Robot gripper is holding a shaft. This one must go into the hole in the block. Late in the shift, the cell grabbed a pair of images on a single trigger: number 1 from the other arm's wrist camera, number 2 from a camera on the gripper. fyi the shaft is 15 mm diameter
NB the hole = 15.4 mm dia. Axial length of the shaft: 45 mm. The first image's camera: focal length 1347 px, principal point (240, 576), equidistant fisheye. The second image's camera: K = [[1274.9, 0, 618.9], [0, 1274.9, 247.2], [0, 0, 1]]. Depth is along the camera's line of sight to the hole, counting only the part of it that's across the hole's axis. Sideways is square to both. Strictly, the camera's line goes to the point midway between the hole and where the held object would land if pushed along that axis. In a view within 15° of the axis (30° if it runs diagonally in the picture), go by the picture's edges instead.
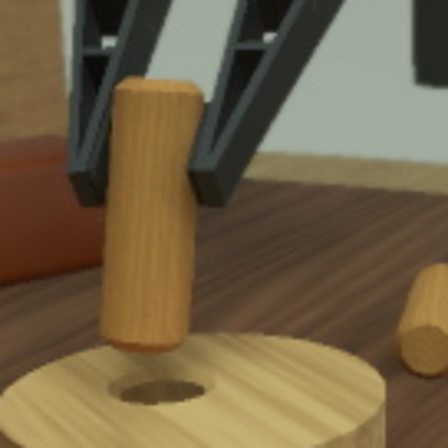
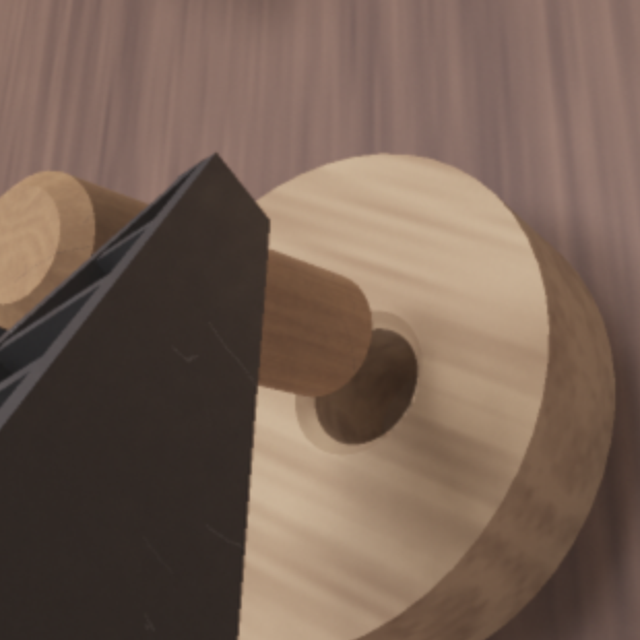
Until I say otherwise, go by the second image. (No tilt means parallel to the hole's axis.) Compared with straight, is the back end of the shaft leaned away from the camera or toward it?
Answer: Toward the camera

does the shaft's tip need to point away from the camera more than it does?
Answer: no

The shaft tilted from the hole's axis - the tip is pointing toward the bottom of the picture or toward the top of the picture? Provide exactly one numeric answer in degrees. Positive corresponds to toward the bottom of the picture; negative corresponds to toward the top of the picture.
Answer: -9

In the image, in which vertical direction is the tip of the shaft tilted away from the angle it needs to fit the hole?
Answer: Up

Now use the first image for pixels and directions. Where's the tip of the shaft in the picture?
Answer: (143, 347)

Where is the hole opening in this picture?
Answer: (161, 385)

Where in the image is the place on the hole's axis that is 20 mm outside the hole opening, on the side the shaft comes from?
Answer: (153, 273)

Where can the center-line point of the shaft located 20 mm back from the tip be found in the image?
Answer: (150, 230)

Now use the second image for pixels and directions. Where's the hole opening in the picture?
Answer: (357, 381)

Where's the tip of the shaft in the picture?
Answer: (330, 337)

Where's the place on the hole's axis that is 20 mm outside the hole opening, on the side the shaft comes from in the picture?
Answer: (253, 322)

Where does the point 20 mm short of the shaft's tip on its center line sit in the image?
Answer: (214, 303)

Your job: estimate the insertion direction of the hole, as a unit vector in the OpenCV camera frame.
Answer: [0.41, 0.41, 0.81]

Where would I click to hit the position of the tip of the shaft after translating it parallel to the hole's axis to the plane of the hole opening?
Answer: (366, 359)

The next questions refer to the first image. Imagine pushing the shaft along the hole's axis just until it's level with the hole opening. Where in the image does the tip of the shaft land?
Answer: (146, 389)

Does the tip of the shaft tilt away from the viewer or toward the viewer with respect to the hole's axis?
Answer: Toward
